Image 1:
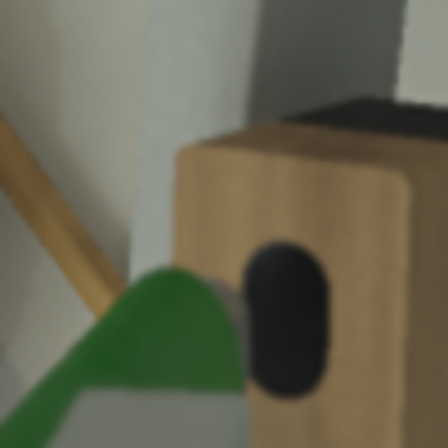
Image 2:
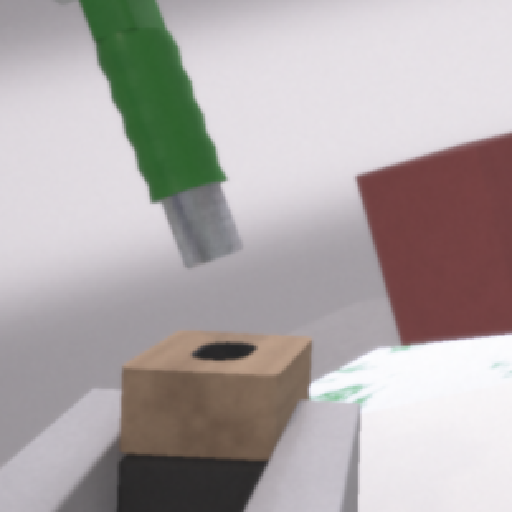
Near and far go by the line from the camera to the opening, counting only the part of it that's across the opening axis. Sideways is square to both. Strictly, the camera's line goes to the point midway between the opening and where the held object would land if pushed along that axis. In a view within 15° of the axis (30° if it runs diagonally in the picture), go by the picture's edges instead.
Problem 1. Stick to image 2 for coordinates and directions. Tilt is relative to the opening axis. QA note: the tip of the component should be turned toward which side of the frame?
Left

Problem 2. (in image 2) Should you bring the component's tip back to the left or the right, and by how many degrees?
The left, 22°

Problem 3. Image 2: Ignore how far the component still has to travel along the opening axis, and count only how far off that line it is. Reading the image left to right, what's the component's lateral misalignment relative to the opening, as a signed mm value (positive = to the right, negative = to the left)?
-1.5 mm

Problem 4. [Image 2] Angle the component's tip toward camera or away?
away

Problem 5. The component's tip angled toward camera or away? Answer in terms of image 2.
toward

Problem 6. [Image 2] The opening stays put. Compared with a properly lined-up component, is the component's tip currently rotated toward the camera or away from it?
The tip is rotated 7° toward the camera.
